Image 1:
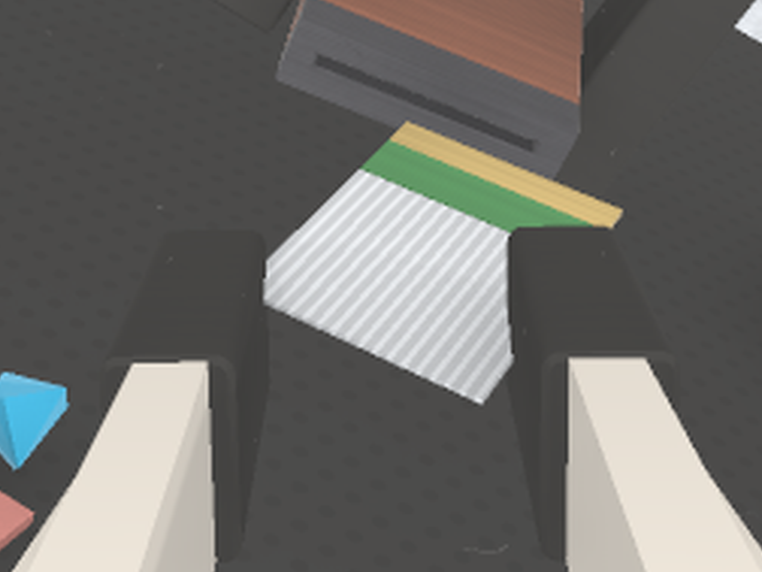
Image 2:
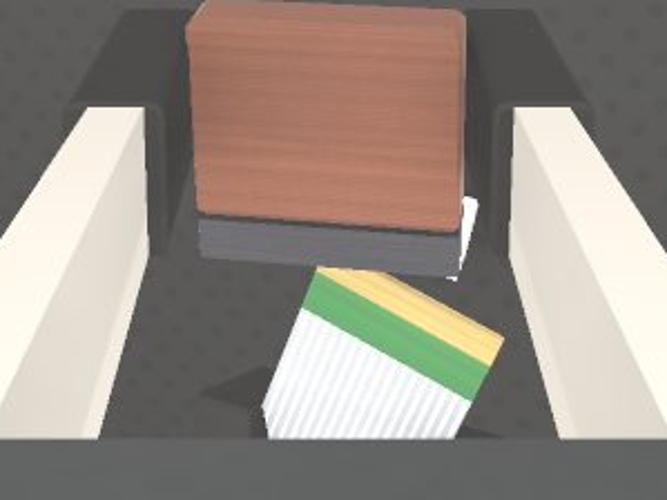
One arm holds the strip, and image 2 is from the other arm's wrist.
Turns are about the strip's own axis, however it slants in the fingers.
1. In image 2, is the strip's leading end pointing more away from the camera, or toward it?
Toward
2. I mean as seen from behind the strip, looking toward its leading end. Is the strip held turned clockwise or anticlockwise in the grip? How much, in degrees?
Clockwise, 11°
